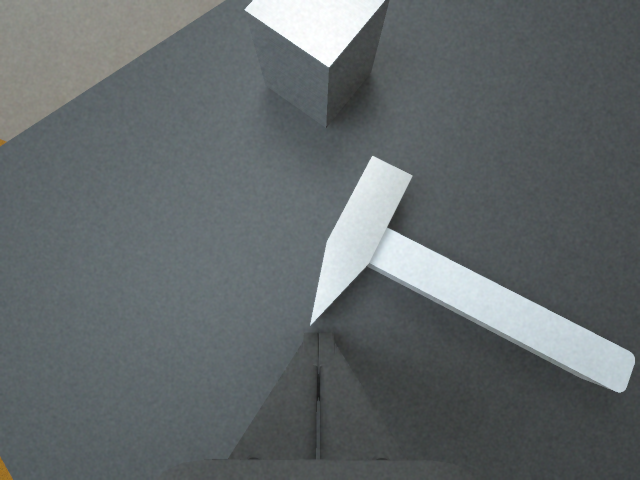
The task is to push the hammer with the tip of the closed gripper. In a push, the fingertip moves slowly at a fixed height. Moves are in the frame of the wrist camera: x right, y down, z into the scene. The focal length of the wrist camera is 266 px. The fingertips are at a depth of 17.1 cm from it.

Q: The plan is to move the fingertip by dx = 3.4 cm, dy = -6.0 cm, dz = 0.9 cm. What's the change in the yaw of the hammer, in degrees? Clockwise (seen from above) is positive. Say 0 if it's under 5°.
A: 0

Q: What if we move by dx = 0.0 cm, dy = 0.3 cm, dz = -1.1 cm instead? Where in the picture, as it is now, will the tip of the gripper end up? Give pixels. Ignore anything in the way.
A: (318, 358)

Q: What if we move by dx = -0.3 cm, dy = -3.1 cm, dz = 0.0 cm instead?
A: (313, 299)
